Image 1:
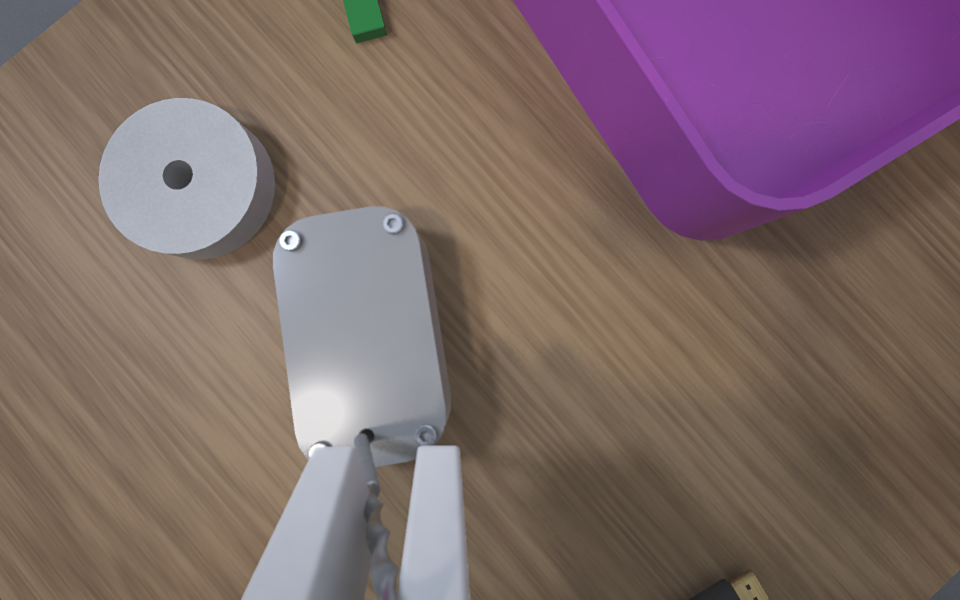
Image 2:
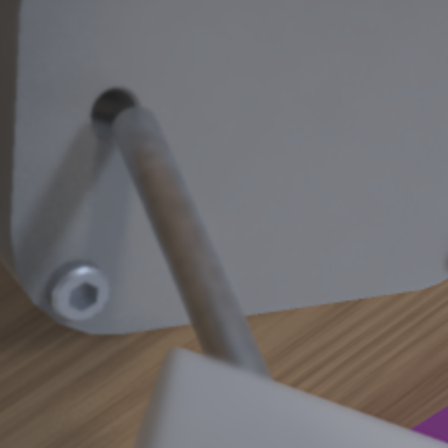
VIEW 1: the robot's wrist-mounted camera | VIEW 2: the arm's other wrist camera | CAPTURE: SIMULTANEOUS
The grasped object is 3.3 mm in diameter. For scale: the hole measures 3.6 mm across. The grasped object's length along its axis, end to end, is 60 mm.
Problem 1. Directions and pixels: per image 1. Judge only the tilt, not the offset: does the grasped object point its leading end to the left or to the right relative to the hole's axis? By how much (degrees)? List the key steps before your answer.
Leading end at [361, 440]
50 mm back along its center line: [386, 579]
If it were straight, that would be at [222, 570]
The difference has a component of 152.6 px to the right
At about 8.89 px/mm, that's 152.6 / 8.89 = 17.2 mm
Its tail end leans asin(17.2 / 50) = 20° that way, so its leading end points to the left
=> left, 20°
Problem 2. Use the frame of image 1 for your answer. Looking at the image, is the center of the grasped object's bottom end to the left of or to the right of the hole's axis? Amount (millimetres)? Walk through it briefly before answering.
Leading end at [361, 440], hole at [366, 436]
Gap along the axis ≈ 2.6 mm
Pushed straight in, it lands at [364, 437]
Its miss has a component of 2.3 px to the left
Scale that way ≈ 4.18 px/mm
Offset = 2.3 / 4.18 = 0.6 mm
=> left, 0.6 mm
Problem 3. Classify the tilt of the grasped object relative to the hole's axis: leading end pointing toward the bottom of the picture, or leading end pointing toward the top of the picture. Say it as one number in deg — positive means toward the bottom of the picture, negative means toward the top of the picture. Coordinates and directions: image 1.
-3
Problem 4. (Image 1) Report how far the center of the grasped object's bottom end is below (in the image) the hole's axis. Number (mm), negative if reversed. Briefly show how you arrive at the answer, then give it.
Leading end at [361, 440], hole at [366, 436]
Gap along the axis ≈ 2.6 mm
Pushed straight in, it lands at [364, 437]
Its miss has a component of 0.5 px toward the bottom of the picture
Scale that way ≈ 4.28 px/mm
Offset = 0.5 / 4.28 = 0.1 mm
=> +0.1
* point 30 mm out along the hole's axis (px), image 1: [314, 486]
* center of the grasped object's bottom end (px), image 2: [133, 122]
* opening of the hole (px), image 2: [115, 115]
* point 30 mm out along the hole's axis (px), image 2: [381, 352]
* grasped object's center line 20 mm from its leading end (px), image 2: [233, 356]
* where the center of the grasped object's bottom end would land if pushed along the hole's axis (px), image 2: [116, 107]
